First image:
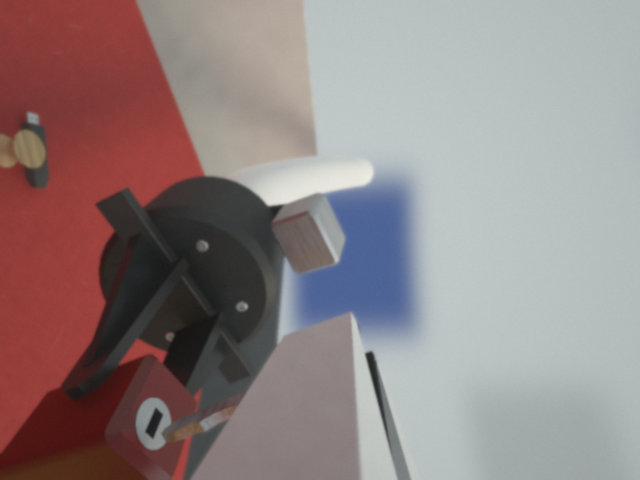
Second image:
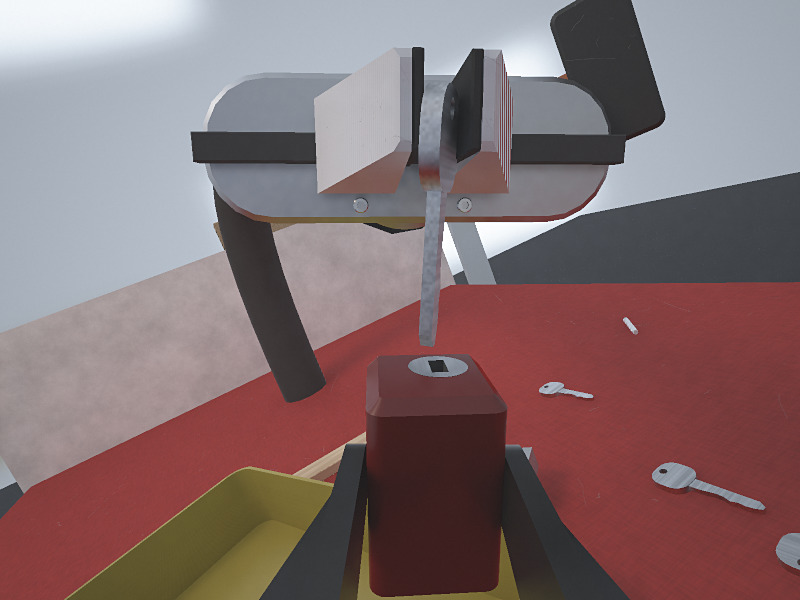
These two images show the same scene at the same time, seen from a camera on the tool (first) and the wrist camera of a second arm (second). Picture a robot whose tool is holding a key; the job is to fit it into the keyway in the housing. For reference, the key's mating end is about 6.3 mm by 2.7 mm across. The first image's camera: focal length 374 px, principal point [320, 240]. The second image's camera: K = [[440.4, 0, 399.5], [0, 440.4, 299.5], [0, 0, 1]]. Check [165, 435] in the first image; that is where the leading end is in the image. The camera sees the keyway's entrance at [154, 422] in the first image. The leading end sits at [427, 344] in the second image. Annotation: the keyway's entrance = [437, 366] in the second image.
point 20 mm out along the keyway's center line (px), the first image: [221, 401]
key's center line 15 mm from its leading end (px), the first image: [216, 414]
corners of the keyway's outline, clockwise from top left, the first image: [155, 407], [163, 414], [153, 439], [144, 431]
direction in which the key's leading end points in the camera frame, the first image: [-0.89, 0.42, 0.18]
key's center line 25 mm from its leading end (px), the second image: [435, 225]
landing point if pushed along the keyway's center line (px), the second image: [427, 360]
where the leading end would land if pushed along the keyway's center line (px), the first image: [153, 439]
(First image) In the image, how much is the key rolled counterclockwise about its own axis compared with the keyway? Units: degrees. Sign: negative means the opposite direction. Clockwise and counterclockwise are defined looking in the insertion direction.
-20
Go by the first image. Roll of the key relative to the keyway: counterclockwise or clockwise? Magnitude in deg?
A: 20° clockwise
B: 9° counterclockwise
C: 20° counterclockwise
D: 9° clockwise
A
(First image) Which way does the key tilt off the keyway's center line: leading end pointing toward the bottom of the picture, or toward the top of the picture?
down
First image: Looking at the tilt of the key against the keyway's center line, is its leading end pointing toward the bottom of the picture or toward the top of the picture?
down
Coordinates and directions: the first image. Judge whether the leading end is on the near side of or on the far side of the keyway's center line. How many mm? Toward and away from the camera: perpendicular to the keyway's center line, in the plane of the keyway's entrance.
1 mm to the near side
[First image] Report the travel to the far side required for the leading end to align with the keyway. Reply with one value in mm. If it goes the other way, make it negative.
1
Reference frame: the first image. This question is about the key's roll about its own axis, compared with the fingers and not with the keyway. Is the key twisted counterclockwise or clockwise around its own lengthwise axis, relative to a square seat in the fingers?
clockwise
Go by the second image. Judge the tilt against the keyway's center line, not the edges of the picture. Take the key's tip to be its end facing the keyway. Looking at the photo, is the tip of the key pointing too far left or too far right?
It's pointing too far left.
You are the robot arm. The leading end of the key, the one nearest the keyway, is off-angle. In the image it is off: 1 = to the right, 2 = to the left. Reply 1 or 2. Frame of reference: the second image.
2
